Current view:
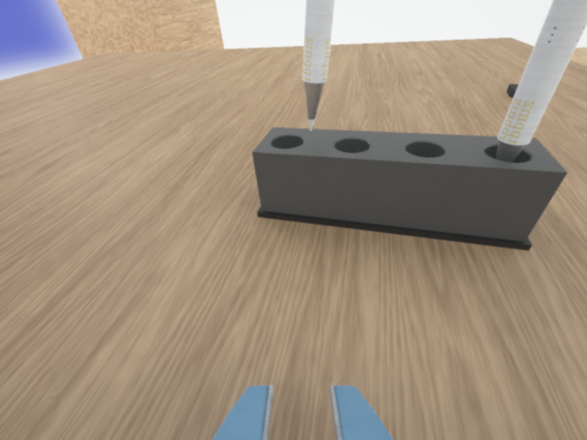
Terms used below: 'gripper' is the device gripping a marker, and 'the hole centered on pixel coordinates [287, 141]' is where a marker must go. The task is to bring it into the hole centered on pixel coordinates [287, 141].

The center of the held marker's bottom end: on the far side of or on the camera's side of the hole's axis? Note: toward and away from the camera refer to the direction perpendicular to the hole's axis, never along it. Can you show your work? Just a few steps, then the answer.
Lower end at (310, 130), hole at (287, 141)
Gap along the axis ≈ 4.5 mm
Pushed straight in, it lands at (311, 137)
Its miss has a component of 2.4 px away from the camera
Scale that way ≈ 0.66 px/mm
Offset = 2.4 / 0.66 = 3.6 mm
Answer: Far side
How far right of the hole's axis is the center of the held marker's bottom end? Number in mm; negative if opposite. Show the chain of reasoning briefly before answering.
Lower end at (310, 130), hole at (287, 141)
Gap along the axis ≈ 4.5 mm
Pushed straight in, it lands at (311, 137)
Its miss has a component of 24.0 px right
Scale that way ≈ 1.63 px/mm
Offset = 24.0 / 1.63 = 14.7 mm
Answer: 14.7
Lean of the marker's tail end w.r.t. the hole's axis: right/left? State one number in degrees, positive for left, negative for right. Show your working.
Lower end at (310, 130)
50 mm back along its center line: (318, 32)
If it were straight, that would be at (308, 32)
The difference has a component of 9.5 px right
At about 2.02 px/mm, that's 9.5 / 2.02 = 4.7 mm
Its tail end leans asin(4.7 / 50) = 5° that way, so its lower end points left
Answer: -5
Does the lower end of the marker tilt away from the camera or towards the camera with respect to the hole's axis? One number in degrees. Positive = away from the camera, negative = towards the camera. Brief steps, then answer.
If it were straight, the marker would be seen about 68° from end-on
It's seen about 68° from end-on
Its tail end leans 68 - 68 = 0°
Answer: 0
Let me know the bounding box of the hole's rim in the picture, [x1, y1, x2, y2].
[270, 134, 303, 148]
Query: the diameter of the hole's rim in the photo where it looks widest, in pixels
33 px
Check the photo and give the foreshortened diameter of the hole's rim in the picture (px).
13 px
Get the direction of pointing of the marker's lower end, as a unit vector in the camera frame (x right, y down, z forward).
[-0.03, 0.77, 0.64]
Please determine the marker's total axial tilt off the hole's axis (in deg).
5°
